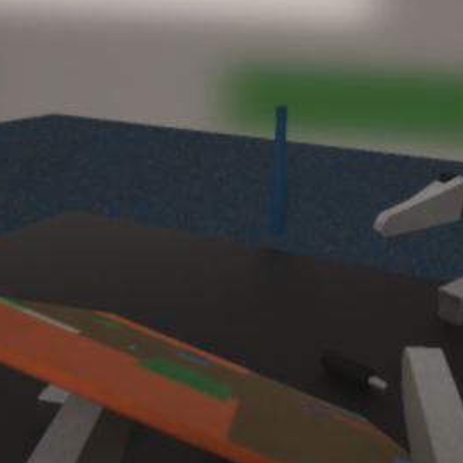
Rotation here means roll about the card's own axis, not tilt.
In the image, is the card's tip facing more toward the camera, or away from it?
away
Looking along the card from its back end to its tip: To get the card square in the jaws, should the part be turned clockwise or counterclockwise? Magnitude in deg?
20° counterclockwise
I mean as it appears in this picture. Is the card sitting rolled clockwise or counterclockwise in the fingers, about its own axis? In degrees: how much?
20° clockwise
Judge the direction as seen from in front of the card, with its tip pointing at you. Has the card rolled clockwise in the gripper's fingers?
no
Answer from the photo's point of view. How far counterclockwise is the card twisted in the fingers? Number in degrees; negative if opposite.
-20
